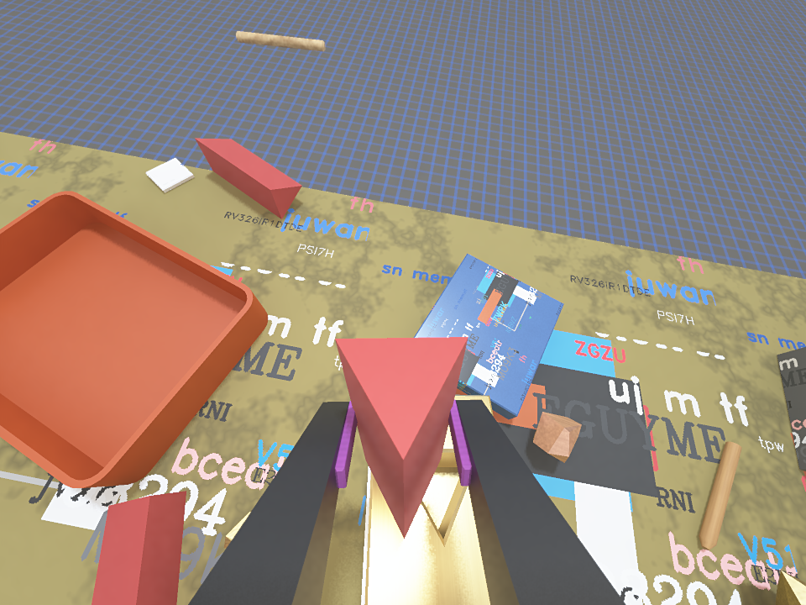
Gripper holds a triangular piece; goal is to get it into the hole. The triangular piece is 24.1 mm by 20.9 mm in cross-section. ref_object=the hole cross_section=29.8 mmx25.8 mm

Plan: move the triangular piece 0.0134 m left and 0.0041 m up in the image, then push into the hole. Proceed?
No. That move goes the wrong way. Tilt the triangular piece's back end 4 degrees right and 5 degrees down in the image, pivoting on its tip. Shift the triangular piece 0.0134 m right and 0.0041 m up in the image. Then slide it straight in.
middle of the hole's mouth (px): (439,478)
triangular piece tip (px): (403,483)
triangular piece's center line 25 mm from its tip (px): (403,454)
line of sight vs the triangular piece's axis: 15 degrees
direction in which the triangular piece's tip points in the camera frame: [0.01, 0.70, 0.72]
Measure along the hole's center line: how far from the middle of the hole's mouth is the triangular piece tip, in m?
Can't tell exactly when looking along the axis: about 0.0090 to 0.0230 m. A look from the side would settle it.
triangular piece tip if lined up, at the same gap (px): (445,469)
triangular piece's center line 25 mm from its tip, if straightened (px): (410,463)
